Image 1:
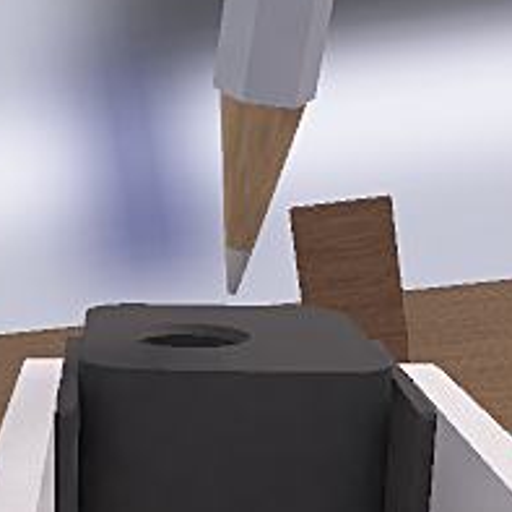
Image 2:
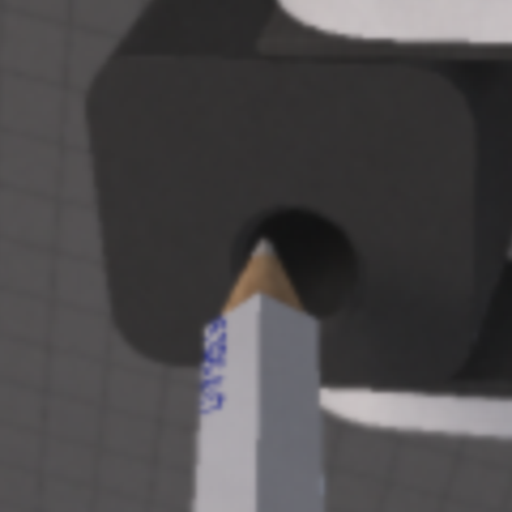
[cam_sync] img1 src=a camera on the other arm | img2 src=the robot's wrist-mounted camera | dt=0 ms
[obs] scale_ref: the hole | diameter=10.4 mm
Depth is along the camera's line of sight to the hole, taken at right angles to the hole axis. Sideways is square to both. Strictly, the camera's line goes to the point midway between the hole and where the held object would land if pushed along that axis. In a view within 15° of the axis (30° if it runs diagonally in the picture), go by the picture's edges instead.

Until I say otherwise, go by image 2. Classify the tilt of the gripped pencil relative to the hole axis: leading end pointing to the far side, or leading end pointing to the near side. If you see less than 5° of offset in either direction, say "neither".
Far side
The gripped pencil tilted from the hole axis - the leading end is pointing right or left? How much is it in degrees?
Left, 10.9°
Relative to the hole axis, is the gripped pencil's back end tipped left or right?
Right
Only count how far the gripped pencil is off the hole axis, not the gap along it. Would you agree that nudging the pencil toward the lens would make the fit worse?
Yes
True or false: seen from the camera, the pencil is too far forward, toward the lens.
True
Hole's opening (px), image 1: [188, 334]
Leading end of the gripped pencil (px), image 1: [231, 292]
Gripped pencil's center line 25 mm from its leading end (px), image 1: [271, 45]
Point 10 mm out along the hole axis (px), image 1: [190, 234]
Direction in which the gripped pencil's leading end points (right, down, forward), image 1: [-0.14, 0.90, 0.42]
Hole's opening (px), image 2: [298, 271]
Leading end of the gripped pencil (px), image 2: [264, 246]
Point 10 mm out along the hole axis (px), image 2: [268, 330]
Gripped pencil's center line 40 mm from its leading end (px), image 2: [261, 476]
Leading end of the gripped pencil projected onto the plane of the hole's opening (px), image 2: [277, 223]
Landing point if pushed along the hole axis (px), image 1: [230, 332]
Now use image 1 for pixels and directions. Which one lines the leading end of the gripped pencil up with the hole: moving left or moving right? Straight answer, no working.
Left
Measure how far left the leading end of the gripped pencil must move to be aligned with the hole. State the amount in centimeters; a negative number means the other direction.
0.4
